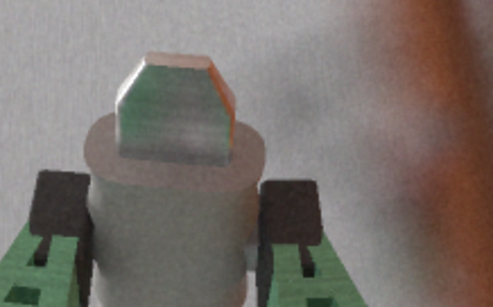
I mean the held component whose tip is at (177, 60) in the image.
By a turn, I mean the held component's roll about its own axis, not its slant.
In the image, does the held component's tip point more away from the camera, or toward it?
toward
